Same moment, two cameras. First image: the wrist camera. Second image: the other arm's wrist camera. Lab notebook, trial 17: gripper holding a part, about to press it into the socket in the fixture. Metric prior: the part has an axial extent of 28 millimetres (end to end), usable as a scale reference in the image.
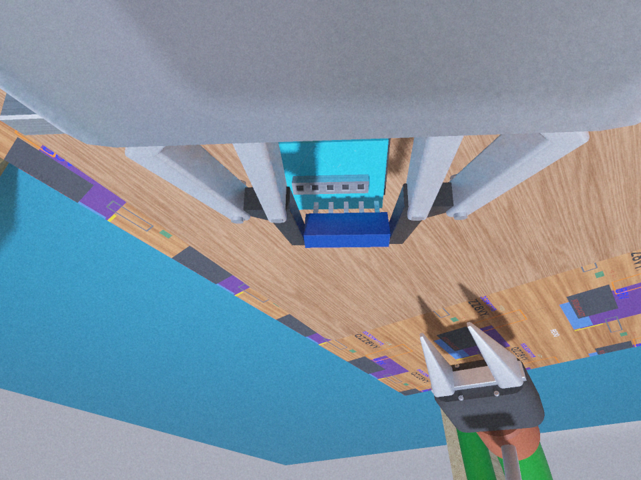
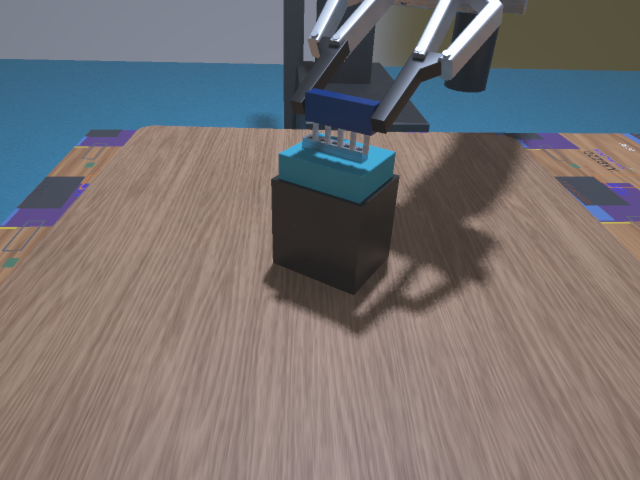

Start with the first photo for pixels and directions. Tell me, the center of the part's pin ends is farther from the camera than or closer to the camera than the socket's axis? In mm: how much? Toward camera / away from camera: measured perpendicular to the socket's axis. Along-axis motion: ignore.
farther, 8.6 mm
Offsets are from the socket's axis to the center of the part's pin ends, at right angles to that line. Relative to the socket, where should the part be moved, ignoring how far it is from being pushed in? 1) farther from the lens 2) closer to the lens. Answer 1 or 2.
2
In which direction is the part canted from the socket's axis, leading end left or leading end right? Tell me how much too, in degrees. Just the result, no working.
0 deg
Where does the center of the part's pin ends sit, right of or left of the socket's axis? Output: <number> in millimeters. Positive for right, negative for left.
8.5
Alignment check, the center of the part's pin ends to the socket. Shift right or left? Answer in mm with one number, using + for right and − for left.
-8.5
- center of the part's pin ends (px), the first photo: (346, 203)
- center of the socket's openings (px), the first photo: (330, 188)
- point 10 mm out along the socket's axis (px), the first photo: (329, 200)
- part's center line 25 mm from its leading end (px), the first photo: (346, 237)
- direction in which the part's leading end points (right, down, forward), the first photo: [0.04, -0.73, 0.68]
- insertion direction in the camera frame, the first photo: [0.04, -0.73, 0.68]
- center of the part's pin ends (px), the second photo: (339, 147)
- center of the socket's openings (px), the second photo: (334, 142)
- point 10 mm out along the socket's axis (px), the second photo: (335, 126)
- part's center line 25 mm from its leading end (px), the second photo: (342, 102)
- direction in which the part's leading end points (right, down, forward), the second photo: [-0.04, 0.84, 0.53]
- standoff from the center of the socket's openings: 2.2 mm
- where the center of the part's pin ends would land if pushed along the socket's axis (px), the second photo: (339, 150)
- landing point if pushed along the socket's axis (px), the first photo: (346, 200)
